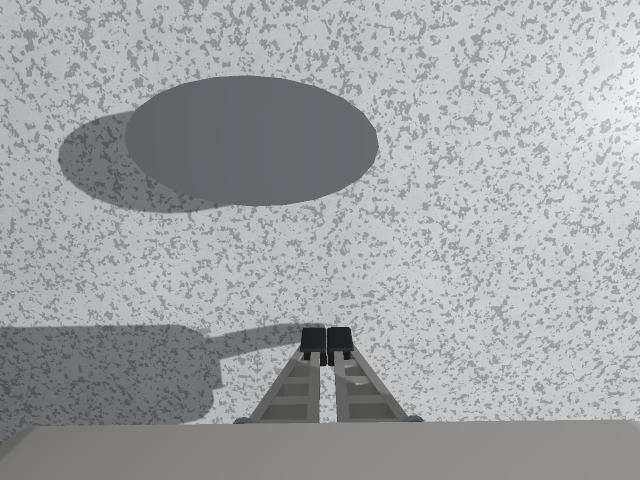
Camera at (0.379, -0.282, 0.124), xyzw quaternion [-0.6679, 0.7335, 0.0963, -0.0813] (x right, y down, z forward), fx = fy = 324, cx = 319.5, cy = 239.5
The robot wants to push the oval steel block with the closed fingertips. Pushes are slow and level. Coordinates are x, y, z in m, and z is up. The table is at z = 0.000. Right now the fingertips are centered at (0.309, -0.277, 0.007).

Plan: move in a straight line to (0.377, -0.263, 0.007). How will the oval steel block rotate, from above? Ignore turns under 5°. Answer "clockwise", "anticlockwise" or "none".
none

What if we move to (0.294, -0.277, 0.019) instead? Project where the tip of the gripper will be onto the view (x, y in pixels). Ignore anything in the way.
(330, 389)

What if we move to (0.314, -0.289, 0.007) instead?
(354, 321)

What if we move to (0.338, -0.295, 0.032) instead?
(376, 288)

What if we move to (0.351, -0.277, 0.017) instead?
(315, 242)
